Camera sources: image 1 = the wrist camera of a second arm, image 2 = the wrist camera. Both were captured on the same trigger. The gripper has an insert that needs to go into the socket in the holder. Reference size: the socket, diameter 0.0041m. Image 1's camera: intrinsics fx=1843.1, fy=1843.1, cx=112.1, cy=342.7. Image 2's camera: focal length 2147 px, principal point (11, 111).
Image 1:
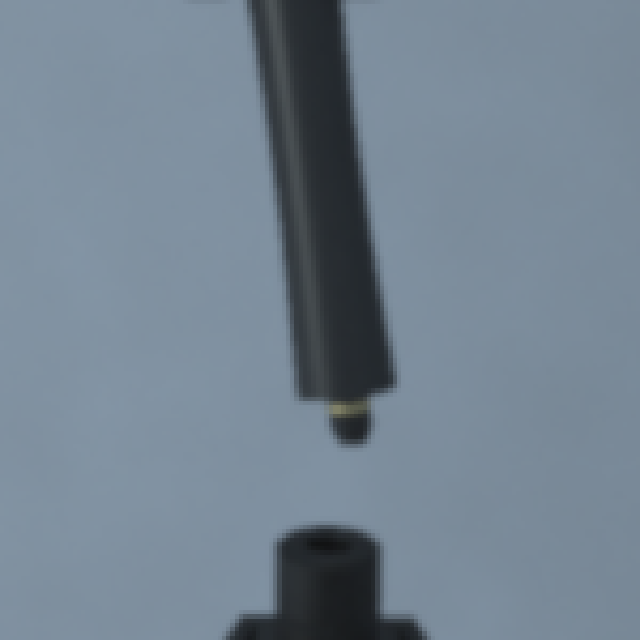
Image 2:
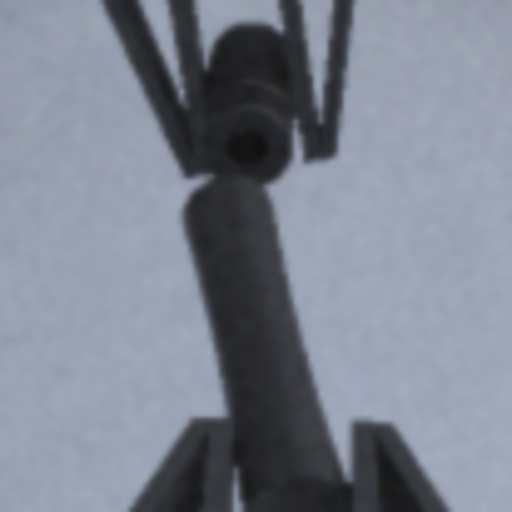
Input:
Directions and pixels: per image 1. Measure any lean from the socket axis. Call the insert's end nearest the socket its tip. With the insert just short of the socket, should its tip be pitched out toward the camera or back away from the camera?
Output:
Back away from the camera
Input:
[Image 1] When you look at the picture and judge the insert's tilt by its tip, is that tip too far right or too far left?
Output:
The tip is too far right.
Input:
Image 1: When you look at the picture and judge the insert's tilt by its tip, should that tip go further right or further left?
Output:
The tip should go further left.
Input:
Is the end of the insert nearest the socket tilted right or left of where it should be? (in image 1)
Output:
right
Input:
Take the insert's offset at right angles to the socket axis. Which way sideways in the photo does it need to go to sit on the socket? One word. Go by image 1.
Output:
left
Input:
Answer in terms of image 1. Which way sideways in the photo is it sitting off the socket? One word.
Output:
right
